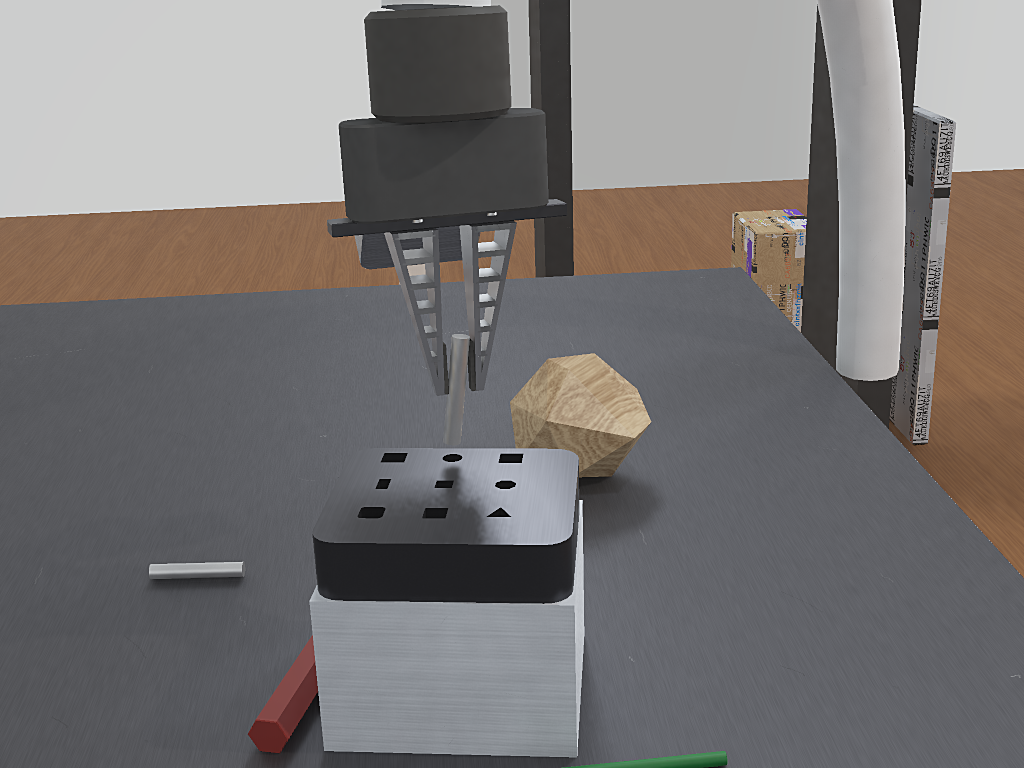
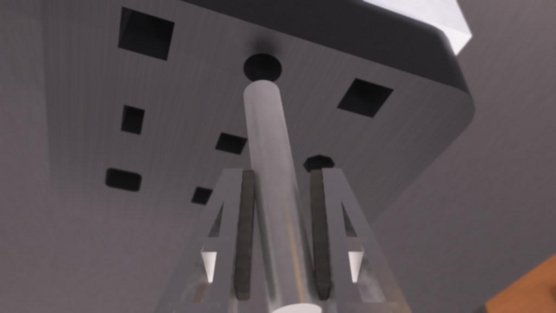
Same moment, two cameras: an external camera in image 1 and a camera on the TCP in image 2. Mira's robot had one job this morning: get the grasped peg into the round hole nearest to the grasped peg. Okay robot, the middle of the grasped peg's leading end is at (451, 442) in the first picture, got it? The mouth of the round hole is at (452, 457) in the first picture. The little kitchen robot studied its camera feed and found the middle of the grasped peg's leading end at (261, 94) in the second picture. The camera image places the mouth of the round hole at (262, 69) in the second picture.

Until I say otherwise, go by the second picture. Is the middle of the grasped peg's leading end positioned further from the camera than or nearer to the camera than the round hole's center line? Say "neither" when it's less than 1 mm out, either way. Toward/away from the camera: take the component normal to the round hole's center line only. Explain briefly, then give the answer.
The second picture: tip at (261, 94), round hole at (262, 69)
The first picture: tip at (451, 442), round hole at (452, 457)
Let g be the gap along the axis, d the offset away from the second picture's camera, and s the offset to the right in the second picture
s ≈ 0.0 mm
In the second picture it looks 5.8 mm out along the axis: 0.63 g + 0.78 d = 5.8
In the first picture it looks 7.6 mm out along the axis: 0.92 g - 0.4 d + 0.05 s = 7.6
Solving: g = 8.5 mm, d = 0.6 mm
Answer: neither

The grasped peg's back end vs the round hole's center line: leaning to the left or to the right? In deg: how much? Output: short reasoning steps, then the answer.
Tip at (261, 94)
50 mm back along its center line: (292, 296)
If it were straight, that would be at (251, 300)
The difference has a component of 40.5 px to the right
At about 6.08 px/mm, that's 40.5 / 6.08 = 6.7 mm
Its back end leans asin(6.7 / 50) = 8° that way, so its tip points to the left
Answer: right, 8°

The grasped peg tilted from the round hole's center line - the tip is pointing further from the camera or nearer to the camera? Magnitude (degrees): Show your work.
If it were straight, the grasped peg would be seen about 42° from end-on
It's seen about 41° from end-on
Its back end leans 42 - 41 = 1° nearer to the camera, so its tip points further from the camera
Answer: further, 1°
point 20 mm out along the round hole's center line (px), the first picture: (450, 419)
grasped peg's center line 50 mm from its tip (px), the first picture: (460, 342)
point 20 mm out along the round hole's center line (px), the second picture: (259, 127)
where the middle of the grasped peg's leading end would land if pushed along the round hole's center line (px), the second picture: (262, 71)
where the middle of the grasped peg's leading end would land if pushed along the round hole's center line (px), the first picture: (452, 458)

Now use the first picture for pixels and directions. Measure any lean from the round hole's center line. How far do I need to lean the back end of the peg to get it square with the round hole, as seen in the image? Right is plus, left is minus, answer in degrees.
-7°

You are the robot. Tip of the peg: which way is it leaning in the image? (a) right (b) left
b

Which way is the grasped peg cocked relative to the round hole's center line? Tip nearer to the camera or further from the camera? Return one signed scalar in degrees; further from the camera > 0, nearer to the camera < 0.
-2

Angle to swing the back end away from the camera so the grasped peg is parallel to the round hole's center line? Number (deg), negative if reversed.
-2
